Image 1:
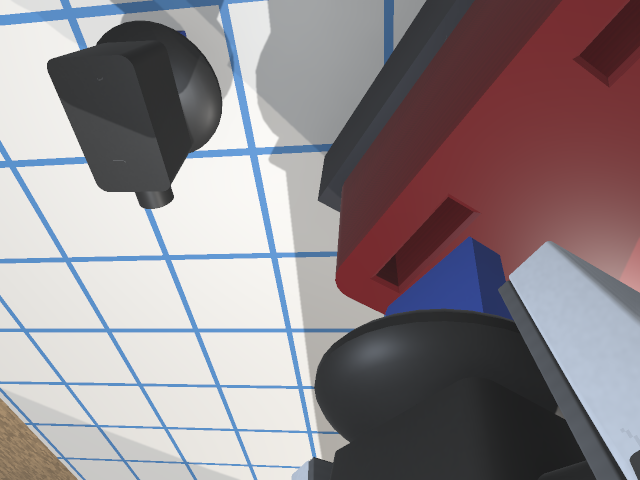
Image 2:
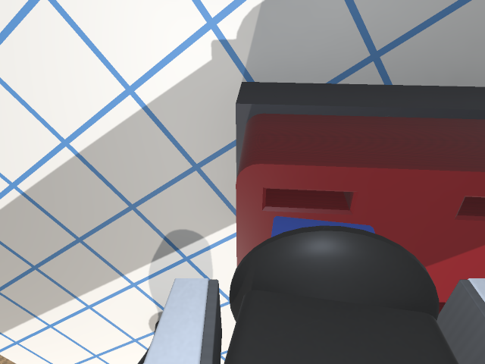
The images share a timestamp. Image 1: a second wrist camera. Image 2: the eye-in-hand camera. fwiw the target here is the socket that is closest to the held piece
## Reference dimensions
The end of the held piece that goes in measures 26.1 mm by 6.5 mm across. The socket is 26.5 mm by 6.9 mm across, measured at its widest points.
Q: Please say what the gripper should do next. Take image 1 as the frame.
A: Swing the held piece's rear end 6 degrees right, pivoting on its tip. Shift the held piece 2 mm left and 1 mm farther from the camera. Then push it straight in.
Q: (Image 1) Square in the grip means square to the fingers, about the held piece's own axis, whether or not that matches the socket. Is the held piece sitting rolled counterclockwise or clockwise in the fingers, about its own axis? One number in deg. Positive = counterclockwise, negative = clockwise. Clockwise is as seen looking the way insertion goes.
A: -1
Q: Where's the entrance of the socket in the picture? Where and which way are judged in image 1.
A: (421, 248)
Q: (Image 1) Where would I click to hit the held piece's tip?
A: (437, 281)
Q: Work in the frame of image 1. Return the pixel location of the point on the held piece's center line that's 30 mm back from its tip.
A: (444, 425)
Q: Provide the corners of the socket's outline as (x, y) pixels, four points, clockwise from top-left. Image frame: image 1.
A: (448, 199), (474, 214), (398, 289), (375, 277)
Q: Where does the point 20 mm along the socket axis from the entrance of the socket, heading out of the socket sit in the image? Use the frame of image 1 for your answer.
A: (433, 313)
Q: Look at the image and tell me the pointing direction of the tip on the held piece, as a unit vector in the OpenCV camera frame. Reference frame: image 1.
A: [0.18, -0.63, 0.75]
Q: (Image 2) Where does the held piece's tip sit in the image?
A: (320, 229)
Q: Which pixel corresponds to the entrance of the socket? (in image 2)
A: (308, 201)
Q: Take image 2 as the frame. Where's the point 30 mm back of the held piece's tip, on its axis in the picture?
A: (328, 323)
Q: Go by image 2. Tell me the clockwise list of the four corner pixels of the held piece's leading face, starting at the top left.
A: (276, 216), (369, 225), (365, 243), (275, 233)
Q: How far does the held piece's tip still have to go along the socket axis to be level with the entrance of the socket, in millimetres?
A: 13 mm
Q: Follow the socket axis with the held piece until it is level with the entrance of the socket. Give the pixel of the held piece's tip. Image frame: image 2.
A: (315, 203)
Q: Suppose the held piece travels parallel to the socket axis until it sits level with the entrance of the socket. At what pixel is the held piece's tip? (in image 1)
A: (429, 243)
